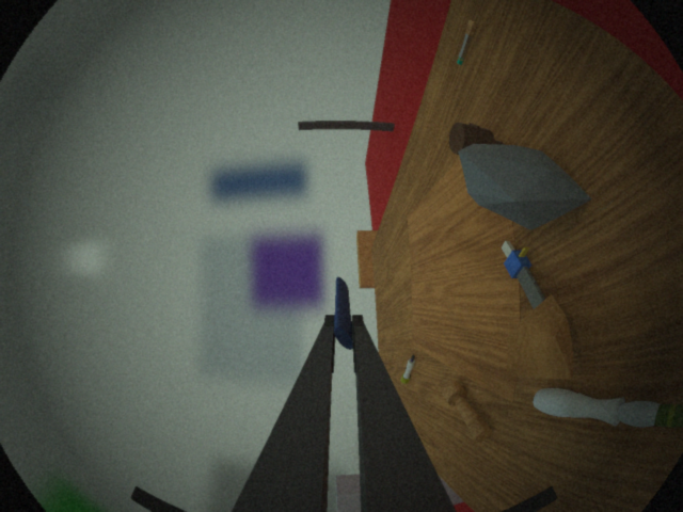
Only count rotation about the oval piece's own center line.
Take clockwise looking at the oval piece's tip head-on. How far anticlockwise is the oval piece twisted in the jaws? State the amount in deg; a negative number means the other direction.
-30
